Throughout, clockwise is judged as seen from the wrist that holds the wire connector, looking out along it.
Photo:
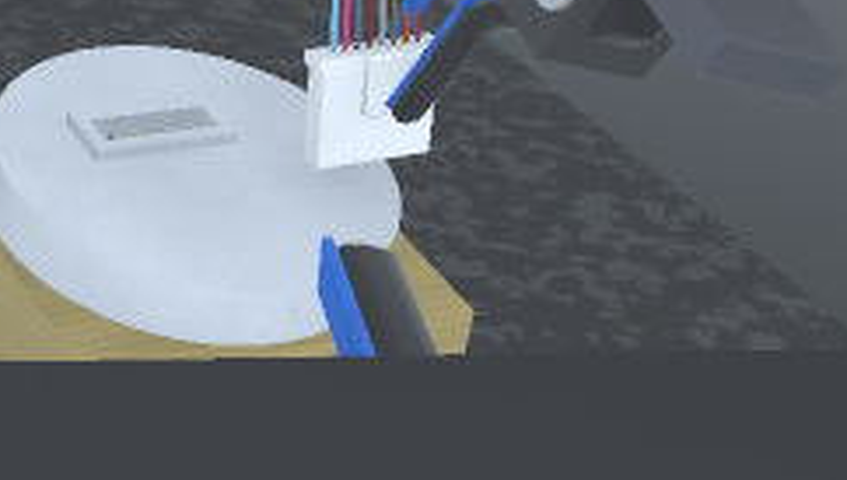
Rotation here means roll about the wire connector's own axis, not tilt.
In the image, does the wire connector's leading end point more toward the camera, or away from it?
Away
